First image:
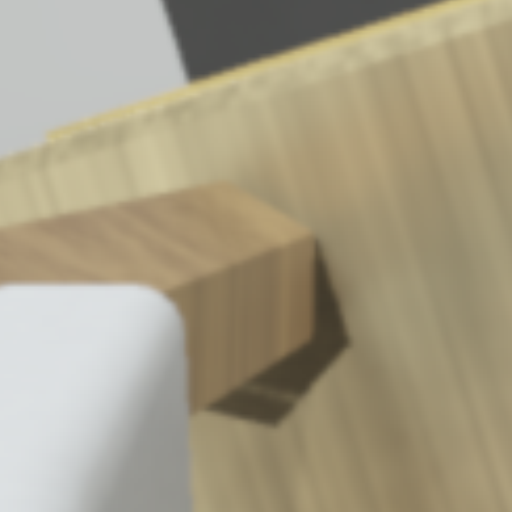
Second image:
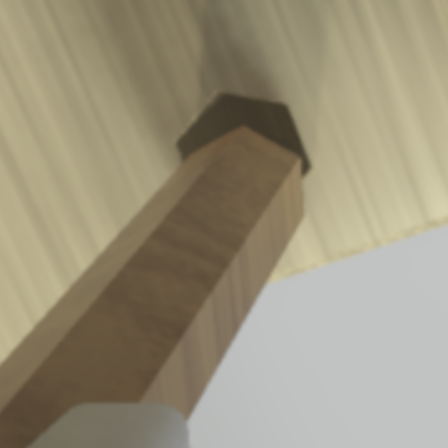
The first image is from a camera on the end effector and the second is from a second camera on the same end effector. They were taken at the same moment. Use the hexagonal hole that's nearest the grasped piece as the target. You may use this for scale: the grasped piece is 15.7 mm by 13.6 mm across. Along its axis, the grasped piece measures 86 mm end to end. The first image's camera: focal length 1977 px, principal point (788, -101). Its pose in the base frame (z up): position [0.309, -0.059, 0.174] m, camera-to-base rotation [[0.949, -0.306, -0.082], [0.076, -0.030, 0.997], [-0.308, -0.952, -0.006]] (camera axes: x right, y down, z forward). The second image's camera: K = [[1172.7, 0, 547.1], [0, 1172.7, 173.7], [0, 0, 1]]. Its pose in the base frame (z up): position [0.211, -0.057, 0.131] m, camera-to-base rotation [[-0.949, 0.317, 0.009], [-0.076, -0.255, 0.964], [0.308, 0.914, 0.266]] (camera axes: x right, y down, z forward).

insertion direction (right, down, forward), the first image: [0.08, -0.03, 1.00]
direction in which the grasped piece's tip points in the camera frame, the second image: [0.04, -0.37, 0.93]
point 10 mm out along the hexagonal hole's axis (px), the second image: (228, 175)
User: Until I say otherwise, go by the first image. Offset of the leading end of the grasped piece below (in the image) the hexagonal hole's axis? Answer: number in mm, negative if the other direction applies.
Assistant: -3.3
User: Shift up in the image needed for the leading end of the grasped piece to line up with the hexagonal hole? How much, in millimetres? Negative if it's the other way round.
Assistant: -3.3
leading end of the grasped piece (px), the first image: (221, 285)
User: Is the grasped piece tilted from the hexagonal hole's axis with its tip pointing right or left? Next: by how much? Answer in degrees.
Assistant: 6 deg left
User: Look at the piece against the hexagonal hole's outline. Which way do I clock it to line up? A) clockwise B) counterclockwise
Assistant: B
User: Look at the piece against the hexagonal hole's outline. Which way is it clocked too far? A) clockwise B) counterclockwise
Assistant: A
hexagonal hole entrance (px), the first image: (243, 320)
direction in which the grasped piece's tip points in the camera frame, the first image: [-0.04, 0.09, 1.00]
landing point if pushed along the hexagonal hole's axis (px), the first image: (233, 277)
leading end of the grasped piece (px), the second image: (247, 185)
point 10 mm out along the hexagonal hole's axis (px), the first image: (194, 354)
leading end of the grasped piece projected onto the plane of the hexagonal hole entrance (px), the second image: (251, 180)
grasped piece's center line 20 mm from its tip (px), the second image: (196, 255)
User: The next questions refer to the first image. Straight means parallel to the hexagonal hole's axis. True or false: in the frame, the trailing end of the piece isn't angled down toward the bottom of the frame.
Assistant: True
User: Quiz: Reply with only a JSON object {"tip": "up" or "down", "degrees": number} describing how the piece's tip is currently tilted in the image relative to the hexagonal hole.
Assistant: {"tip": "down", "degrees": 7}
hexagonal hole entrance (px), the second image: (243, 155)
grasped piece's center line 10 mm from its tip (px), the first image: (186, 300)
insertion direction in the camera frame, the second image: [-0.08, -0.25, 0.96]
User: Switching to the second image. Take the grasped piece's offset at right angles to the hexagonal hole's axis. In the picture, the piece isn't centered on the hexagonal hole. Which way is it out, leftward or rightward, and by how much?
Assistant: Rightward, 0.8 mm
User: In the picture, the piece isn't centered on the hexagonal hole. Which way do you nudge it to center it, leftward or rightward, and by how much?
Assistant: Leftward, 0.8 mm
